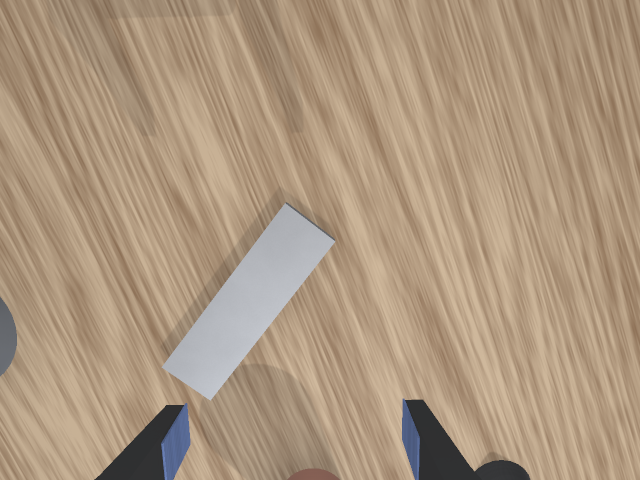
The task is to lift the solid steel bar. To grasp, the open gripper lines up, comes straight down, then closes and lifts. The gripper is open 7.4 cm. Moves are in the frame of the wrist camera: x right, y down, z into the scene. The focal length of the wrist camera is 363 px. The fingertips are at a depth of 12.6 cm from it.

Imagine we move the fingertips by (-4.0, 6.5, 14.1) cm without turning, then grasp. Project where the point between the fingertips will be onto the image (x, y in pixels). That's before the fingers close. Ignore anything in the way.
(254, 413)

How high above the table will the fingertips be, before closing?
0.3 cm

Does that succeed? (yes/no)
no

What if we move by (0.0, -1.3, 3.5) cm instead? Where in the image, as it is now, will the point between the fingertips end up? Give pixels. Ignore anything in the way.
(300, 353)

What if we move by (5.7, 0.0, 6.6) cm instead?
(412, 359)

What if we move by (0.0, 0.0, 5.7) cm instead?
(303, 364)
